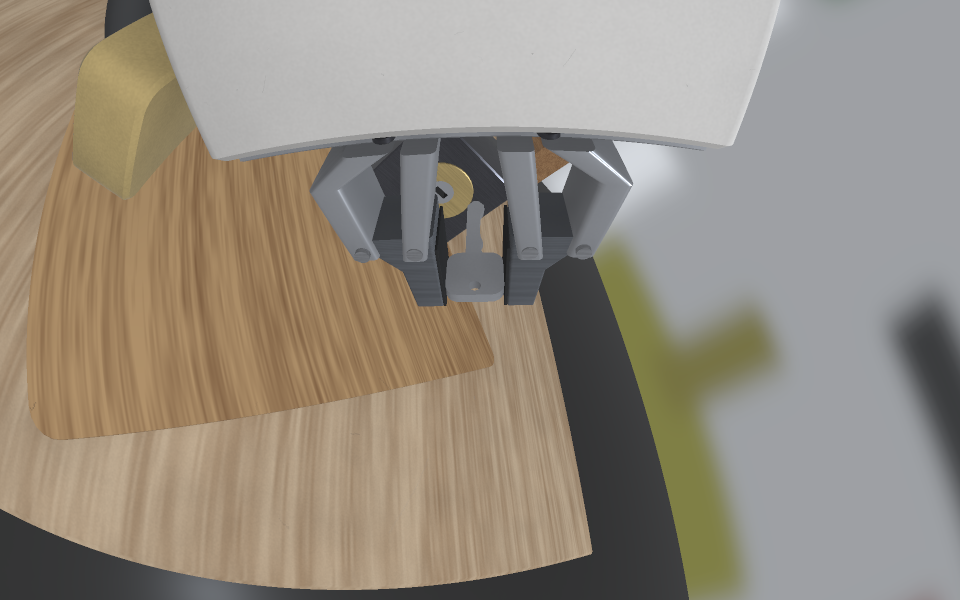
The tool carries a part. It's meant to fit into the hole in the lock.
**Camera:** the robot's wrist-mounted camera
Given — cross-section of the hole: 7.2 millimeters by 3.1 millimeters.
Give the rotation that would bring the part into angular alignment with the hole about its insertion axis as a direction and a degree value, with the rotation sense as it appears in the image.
clockwise 51.0 deg
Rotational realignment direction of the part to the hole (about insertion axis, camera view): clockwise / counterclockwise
clockwise
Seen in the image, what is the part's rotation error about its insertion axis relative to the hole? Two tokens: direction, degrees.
anticlockwise 51.0
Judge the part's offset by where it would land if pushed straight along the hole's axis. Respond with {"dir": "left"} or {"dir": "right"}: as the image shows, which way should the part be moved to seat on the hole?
{"dir": "left"}
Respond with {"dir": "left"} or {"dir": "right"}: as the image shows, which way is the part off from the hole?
{"dir": "right"}
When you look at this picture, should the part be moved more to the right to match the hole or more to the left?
left
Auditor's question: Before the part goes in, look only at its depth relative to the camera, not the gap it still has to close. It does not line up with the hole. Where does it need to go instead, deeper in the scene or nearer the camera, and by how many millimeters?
Deeper in the scene, 11 mm
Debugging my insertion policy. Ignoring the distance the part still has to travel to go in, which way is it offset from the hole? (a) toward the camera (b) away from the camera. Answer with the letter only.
a
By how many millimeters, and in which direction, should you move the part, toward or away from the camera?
11 mm away from the camera
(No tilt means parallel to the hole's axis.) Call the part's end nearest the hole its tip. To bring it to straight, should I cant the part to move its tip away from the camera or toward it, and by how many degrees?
Tip away from the camera, 4.0°
